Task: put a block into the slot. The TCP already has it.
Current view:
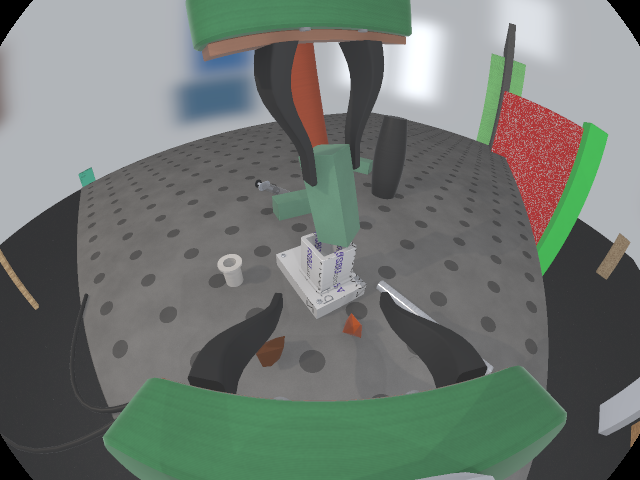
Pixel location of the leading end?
(339, 235)
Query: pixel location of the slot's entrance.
(328, 241)
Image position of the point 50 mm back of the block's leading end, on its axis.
(329, 175)
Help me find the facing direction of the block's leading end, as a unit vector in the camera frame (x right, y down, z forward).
[0.18, 0.79, 0.59]
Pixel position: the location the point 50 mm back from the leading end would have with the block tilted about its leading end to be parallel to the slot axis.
(346, 174)
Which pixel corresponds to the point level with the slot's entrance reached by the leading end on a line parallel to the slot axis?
(339, 241)
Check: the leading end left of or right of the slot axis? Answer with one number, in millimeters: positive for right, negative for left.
8.3
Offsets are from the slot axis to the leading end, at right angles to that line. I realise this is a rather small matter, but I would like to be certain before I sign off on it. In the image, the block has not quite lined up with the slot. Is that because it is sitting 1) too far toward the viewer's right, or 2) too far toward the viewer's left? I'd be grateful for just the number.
1
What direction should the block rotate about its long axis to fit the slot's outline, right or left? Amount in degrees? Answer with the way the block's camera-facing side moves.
Left, 27°
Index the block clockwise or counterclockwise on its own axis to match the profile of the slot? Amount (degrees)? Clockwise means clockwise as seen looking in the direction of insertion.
Clockwise, 27°
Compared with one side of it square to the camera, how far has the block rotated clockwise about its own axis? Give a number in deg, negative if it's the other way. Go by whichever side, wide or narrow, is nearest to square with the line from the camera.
31
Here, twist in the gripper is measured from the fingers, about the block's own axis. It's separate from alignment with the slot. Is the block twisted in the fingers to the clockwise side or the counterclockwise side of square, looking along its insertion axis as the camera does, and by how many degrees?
the counterclockwise side, 27 degrees
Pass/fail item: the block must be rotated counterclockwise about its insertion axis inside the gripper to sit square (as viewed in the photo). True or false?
False
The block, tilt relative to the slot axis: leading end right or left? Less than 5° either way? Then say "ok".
Right
